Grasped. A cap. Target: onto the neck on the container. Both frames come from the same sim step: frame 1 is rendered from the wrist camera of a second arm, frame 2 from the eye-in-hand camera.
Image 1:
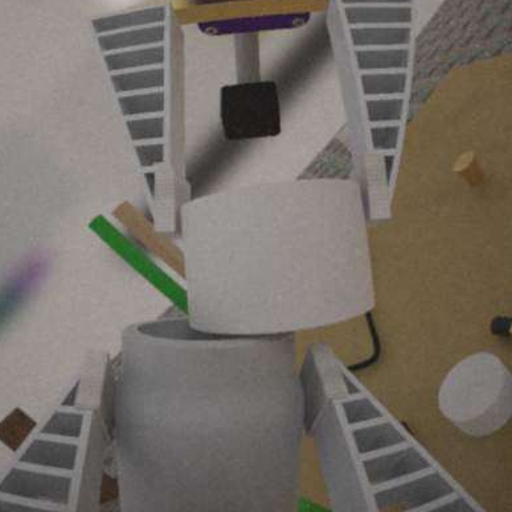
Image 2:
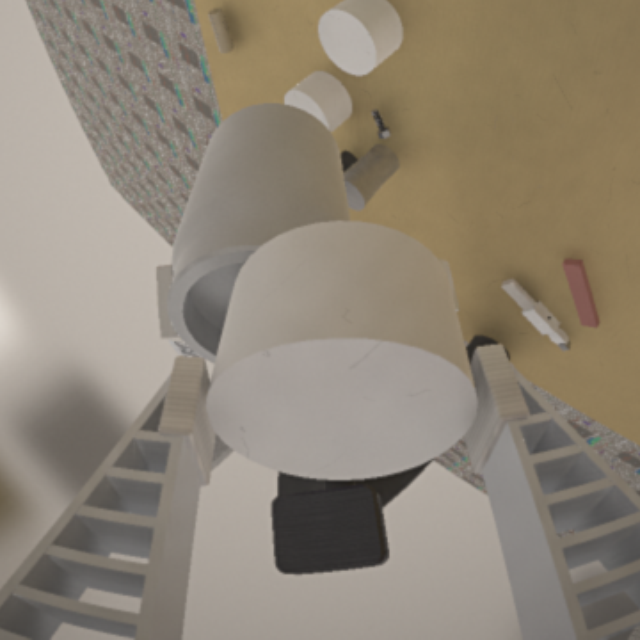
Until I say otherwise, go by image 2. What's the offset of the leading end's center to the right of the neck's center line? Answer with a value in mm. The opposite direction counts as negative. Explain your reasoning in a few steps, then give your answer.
Leading end at (342, 307), neck at (259, 320)
Gap along the axis ≈ 1.8 mm
Pushed straight on, it lands at (341, 302)
Its miss has a component of 82.5 px to the right
Scale that way ≈ 4.3 px/mm
Offset = 82.5 / 4.3 = 19.2 mm
Final answer: 19.2
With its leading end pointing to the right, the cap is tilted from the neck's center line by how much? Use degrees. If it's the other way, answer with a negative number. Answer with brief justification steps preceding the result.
Leading end at (342, 307)
30 mm back along its center line: (341, 416)
If it were straight, that would be at (352, 416)
The difference has a component of 11.0 px to the left
At about 5.43 px/mm, that's 11.0 / 5.43 = 2.0 mm
Its tail end leans asin(2.0 / 30) = 4° that way, so its leading end points to the right
Final answer: 4
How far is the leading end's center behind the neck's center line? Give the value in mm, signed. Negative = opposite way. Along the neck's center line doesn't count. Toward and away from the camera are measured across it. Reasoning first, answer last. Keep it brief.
Image 2: leading end at (342, 307), neck at (259, 320)
Image 1: leading end at (282, 315), neck at (208, 327)
Let g be the gap along the axis, d the offset away from image 2's camera, and s the offset to the right in image 2
s ≈ 19.2 mm
In image 2 it looks -4.3 mm out along the axis: 0.72 g + 0.69 d - 0.07 s = -4.3
In image 1 it looks 2.2 mm out along the axis: 0.99 g - 0.16 d - 0.03 s = 2.2
Solving: g = 1.8 mm, d = -6.2 mm
Final answer: -6.2
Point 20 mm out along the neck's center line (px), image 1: (207, 252)
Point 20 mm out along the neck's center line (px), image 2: (253, 386)
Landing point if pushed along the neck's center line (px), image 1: (282, 322)
